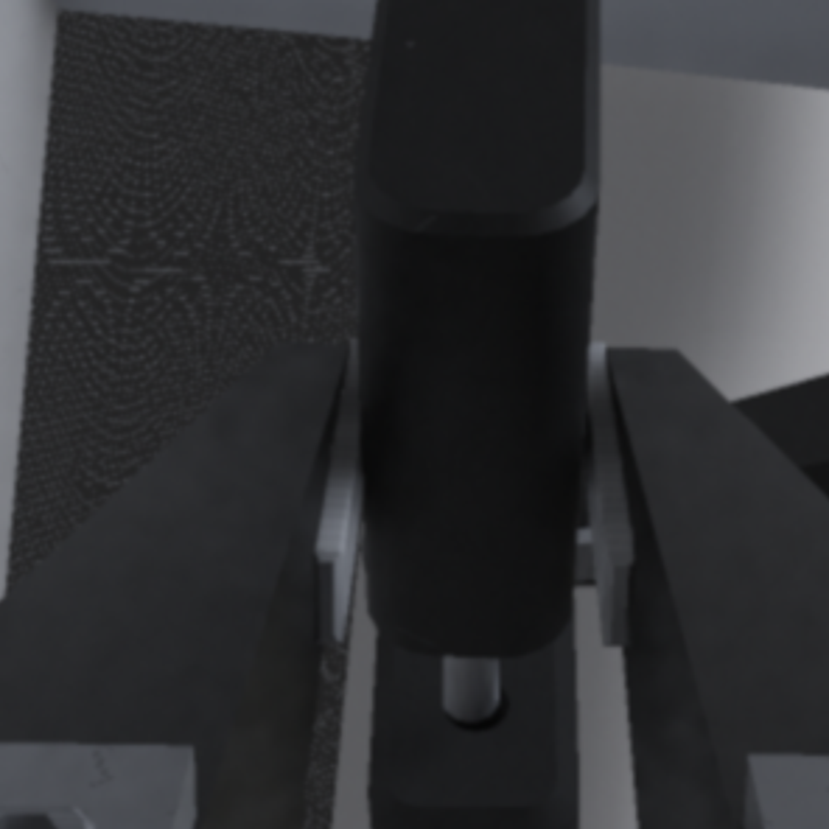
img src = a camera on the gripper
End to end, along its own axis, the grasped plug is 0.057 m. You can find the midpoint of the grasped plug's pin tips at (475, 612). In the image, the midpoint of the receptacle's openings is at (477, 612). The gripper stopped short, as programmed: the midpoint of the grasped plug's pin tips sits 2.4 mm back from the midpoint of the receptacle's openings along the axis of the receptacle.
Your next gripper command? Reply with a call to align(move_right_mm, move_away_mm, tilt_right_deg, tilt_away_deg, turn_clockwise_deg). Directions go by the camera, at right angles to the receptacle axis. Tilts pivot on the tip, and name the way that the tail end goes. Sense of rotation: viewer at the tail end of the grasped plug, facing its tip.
align(0.2, 1.9, -2, -2, -2)
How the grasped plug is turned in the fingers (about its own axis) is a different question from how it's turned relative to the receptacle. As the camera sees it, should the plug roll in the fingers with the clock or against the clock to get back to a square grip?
against the clock
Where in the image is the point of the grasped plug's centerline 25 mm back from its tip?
(479, 393)
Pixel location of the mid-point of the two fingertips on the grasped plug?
(477, 376)
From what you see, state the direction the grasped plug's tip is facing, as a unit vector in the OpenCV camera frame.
[-0.02, 0.75, 0.67]
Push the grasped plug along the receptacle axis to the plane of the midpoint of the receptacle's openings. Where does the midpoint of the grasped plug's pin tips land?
(475, 630)
